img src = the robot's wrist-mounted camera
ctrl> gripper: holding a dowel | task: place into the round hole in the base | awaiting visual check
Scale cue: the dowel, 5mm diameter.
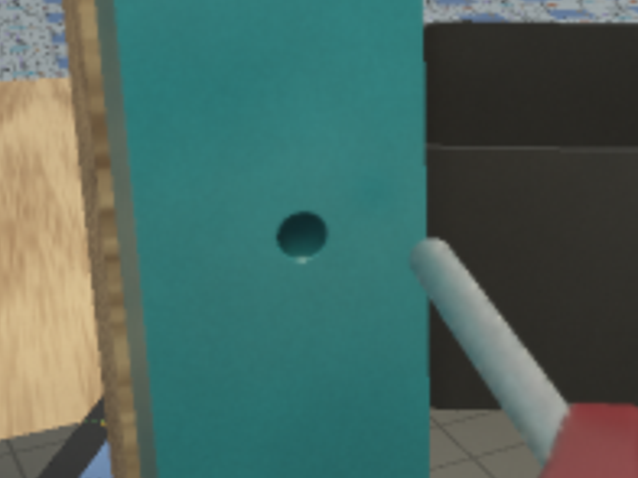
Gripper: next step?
Tilt the dowel's back end 2 deg right, pivoting on its leading end. Move the dowel 11.8 mm left. Then push it straight in.
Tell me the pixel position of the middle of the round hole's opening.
(302, 236)
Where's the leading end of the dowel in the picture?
(430, 258)
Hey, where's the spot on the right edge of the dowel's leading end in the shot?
(451, 255)
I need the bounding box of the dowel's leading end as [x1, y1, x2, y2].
[409, 238, 451, 278]
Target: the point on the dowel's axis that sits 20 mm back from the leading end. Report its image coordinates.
(483, 333)
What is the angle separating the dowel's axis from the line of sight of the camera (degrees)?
28
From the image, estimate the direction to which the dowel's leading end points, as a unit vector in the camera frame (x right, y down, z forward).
[-0.40, -0.36, 0.84]
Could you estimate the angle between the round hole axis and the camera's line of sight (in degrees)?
23
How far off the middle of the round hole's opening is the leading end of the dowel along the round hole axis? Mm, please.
12.0 mm
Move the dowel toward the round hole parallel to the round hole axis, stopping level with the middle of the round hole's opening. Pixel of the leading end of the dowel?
(400, 224)
